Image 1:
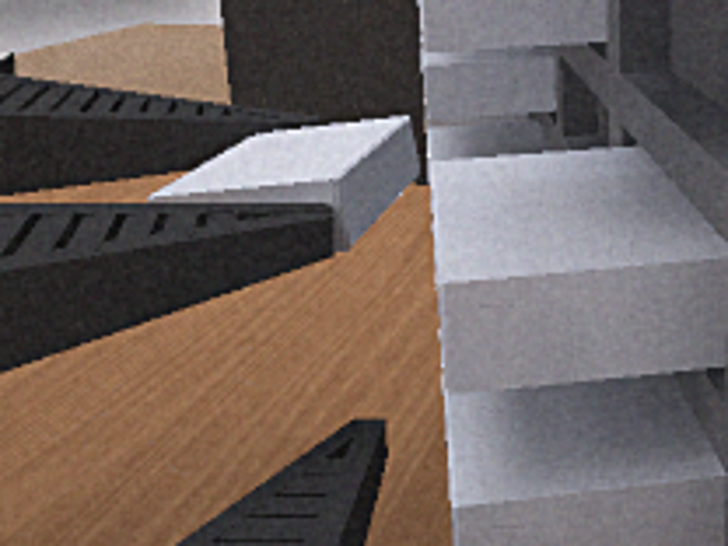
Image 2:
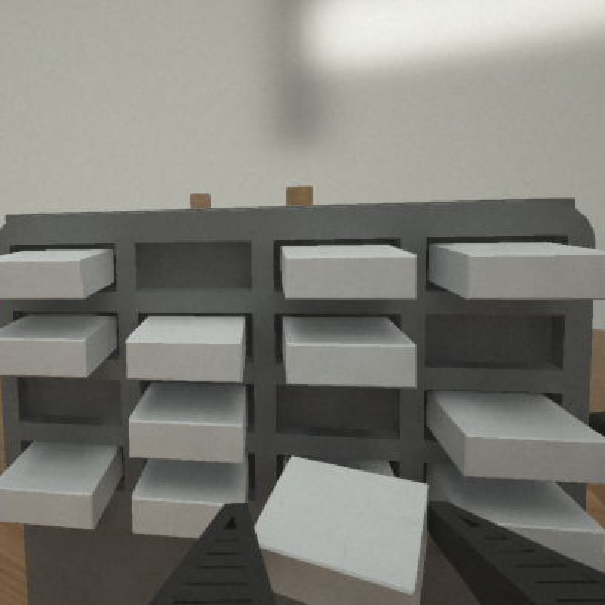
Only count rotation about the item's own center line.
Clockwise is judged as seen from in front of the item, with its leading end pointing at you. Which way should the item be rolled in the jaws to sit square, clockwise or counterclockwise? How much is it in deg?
counterclockwise, 5.3°
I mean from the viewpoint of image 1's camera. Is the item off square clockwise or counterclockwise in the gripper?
clockwise
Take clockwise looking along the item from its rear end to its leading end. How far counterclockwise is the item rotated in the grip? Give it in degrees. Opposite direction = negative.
5.3
